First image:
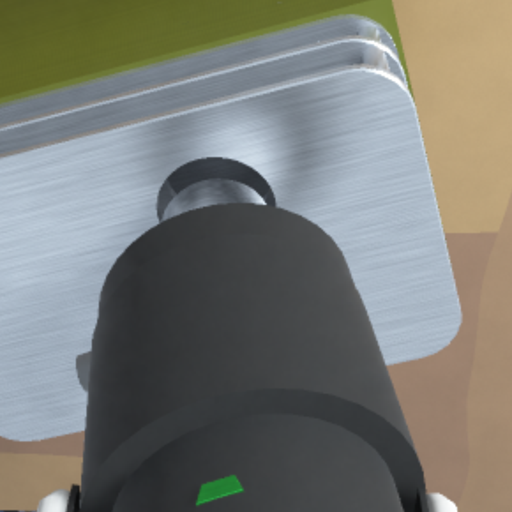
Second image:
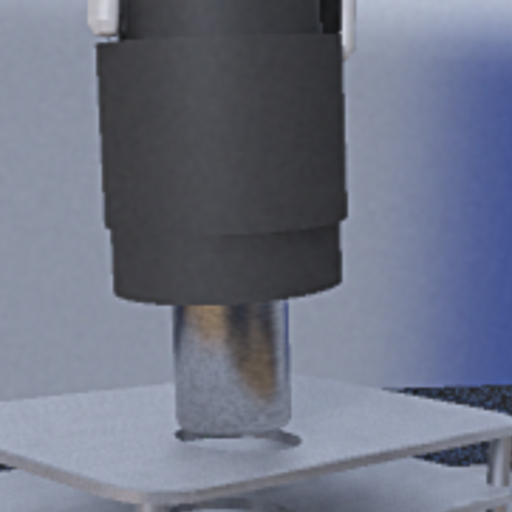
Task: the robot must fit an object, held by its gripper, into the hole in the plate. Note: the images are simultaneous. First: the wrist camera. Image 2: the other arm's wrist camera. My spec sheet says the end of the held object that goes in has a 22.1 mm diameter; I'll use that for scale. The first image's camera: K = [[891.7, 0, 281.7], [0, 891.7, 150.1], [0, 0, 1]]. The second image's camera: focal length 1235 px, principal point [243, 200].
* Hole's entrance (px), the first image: [216, 209]
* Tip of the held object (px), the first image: [216, 223]
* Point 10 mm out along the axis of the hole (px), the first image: [214, 237]
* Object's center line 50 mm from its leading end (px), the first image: [239, 399]
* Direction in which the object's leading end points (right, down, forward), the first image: [-0.14, -0.46, 0.87]
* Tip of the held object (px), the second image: [234, 422]
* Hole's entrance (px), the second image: [238, 437]
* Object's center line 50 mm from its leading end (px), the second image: [223, 161]
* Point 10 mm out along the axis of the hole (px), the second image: [241, 384]
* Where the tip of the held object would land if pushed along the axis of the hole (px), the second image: [233, 435]
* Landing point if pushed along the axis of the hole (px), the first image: [216, 217]
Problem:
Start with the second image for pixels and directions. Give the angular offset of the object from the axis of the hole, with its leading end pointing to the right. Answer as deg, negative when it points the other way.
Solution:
5.3
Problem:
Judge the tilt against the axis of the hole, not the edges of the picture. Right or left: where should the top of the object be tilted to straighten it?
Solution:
right
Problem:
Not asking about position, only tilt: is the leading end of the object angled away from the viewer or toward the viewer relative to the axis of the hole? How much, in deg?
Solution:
Away, 4.7°
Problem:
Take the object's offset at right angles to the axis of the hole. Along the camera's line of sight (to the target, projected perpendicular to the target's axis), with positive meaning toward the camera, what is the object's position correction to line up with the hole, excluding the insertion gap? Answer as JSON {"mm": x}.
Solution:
{"mm": 1.6}
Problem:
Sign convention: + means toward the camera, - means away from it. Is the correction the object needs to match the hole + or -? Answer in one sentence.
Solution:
The correction is +.
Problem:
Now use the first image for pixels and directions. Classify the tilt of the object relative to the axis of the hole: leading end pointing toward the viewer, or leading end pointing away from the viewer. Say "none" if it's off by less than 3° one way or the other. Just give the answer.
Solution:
none
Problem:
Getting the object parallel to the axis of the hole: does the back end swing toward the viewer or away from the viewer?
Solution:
Away
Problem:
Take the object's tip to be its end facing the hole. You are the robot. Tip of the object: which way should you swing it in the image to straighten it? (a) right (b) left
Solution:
a
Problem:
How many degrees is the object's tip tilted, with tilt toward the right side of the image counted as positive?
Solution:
-6.8°
